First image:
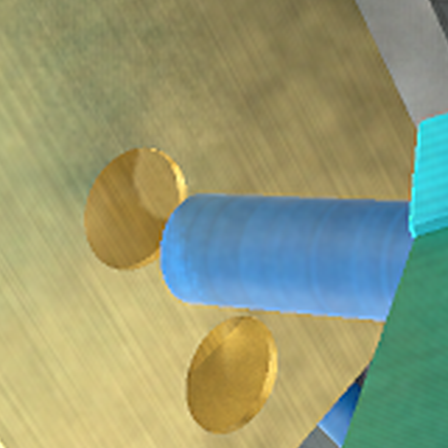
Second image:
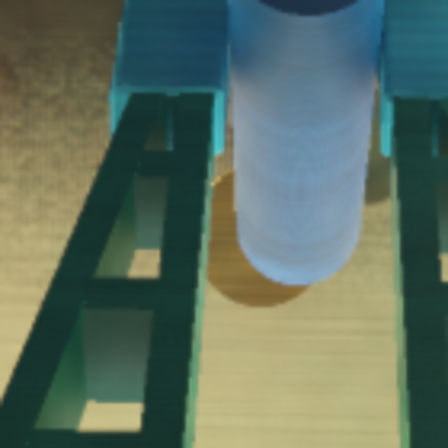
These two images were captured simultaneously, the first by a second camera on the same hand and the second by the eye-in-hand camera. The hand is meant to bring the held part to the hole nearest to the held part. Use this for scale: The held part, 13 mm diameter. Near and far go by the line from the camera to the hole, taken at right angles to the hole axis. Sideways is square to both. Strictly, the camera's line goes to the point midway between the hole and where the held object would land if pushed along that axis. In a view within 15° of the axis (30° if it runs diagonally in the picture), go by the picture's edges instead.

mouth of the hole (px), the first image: [136, 208]
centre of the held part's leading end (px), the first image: [199, 247]
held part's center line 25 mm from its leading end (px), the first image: [360, 258]
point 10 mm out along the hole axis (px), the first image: [184, 221]
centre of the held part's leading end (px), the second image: [298, 220]
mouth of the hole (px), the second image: [262, 232]
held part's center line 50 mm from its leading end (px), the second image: [305, 14]
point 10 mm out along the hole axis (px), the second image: [260, 218]
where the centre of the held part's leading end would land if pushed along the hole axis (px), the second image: [298, 234]
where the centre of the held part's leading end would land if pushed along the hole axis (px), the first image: [149, 233]
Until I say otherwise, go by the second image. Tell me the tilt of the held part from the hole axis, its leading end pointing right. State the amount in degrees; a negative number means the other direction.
-1
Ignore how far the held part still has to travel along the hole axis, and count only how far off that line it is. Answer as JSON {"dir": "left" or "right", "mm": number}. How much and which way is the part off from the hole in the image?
{"dir": "right", "mm": 4.0}
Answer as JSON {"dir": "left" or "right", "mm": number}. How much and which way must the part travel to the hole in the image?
{"dir": "left", "mm": 4.0}
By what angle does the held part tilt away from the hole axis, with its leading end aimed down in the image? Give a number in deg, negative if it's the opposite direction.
11
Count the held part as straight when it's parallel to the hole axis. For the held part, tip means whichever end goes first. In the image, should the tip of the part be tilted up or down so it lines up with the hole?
up
